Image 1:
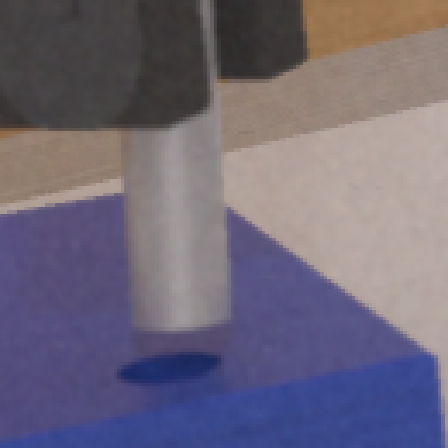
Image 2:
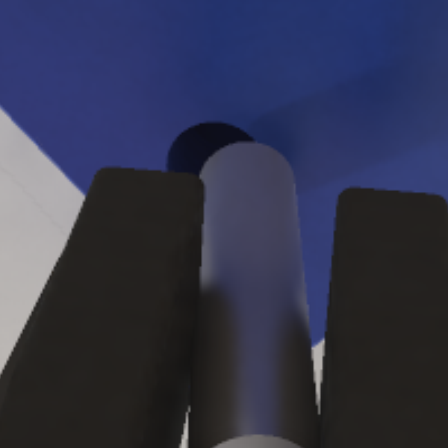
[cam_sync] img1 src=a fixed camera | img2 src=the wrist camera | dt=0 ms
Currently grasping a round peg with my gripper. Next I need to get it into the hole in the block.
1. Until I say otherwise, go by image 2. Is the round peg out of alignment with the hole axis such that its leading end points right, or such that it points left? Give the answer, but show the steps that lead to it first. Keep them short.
Leading end at (246, 185)
20 mm back along its center line: (251, 348)
If it were straight, that would be at (217, 346)
The difference has a component of 34.1 px right
At about 17.33 px/mm, that's 34.1 / 17.33 = 2.0 mm
Its back end leans asin(2.0 / 20) = 6° that way, so its leading end points left
Final answer: left
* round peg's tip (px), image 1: (181, 320)
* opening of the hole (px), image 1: (169, 367)
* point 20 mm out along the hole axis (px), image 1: (136, 88)
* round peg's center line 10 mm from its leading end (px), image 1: (173, 180)
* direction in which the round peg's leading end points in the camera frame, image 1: [0.05, 1.00, 0.08]
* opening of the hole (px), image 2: (215, 167)
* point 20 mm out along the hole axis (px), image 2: (179, 319)
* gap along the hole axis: 2.6 mm
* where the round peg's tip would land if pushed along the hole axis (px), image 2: (249, 168)
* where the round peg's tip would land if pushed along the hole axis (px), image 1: (186, 356)
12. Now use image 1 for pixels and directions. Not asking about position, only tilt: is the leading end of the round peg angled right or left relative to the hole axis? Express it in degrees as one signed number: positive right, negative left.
-3
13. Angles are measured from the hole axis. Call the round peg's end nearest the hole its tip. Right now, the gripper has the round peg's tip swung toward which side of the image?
Left
